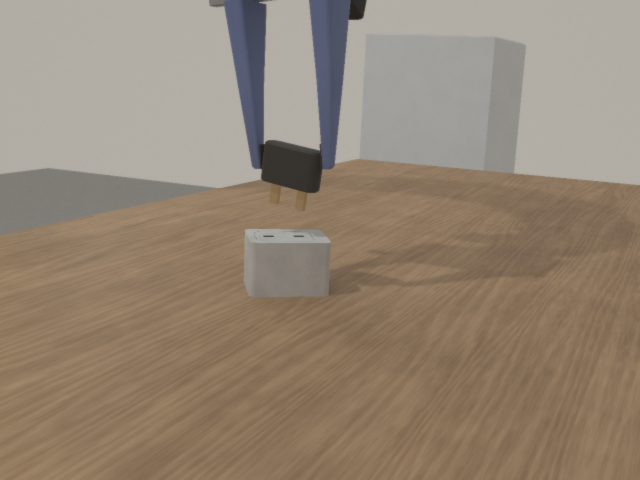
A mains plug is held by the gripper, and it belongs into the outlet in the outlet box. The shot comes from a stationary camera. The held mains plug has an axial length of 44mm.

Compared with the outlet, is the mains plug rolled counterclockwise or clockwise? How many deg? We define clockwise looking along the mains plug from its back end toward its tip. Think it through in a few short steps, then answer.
Across its tip, its midline runs from (270, 202) to (303, 211)
Matched to the outlet, that would run from (267, 204) to (306, 208)
So it's rolled about 40° clockwise
Answer: clockwise, 40 deg
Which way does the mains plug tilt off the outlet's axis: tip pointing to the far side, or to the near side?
far side
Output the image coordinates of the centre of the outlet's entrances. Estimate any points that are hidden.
(283, 236)
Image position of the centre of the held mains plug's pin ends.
(286, 206)
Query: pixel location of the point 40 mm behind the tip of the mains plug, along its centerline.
(293, 152)
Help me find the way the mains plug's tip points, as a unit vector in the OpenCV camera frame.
[-0.14, 0.95, 0.28]
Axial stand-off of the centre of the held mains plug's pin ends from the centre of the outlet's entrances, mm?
21.3 mm
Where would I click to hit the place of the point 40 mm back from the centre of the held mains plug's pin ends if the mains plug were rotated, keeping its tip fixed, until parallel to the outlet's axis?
(288, 151)
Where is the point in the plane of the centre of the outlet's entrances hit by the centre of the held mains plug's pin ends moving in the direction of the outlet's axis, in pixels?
(285, 235)
